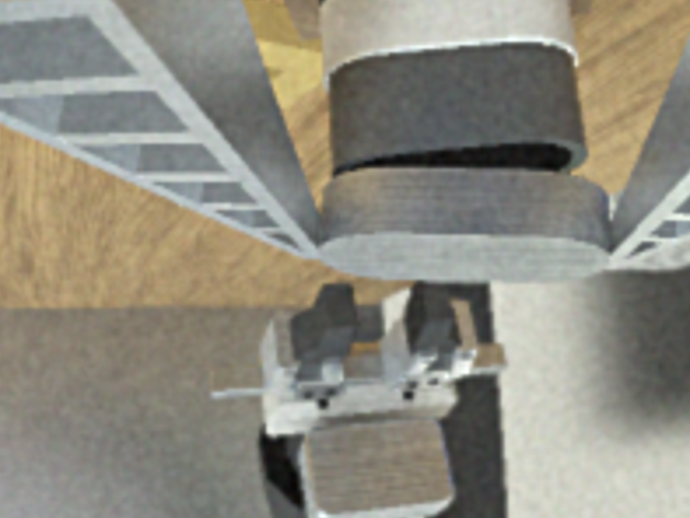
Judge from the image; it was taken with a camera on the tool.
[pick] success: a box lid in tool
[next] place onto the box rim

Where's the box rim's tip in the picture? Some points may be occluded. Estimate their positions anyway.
(460, 169)
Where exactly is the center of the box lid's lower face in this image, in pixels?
(465, 199)
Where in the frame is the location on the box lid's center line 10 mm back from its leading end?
(464, 246)
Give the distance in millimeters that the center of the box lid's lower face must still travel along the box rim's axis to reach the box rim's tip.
5.7 mm
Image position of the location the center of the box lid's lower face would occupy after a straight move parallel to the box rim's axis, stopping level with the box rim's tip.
(462, 172)
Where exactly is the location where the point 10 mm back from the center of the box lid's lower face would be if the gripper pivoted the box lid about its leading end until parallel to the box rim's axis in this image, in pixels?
(470, 246)
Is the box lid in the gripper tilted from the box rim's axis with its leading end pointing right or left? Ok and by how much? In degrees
Right, 6.7 degrees
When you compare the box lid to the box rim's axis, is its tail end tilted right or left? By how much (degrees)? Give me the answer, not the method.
Left, 6.7 degrees
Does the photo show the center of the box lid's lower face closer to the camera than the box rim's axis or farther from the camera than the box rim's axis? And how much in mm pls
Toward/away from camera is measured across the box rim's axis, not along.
Hard to tell from this view: probably between 1.0 mm closer and 10.0 mm farther. A closer look or another angle would help.
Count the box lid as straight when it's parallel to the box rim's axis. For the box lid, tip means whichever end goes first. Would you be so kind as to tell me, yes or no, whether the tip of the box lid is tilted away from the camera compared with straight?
Yes
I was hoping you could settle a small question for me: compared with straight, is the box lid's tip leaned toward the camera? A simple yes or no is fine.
No
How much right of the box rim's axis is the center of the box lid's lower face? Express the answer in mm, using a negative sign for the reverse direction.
0.5
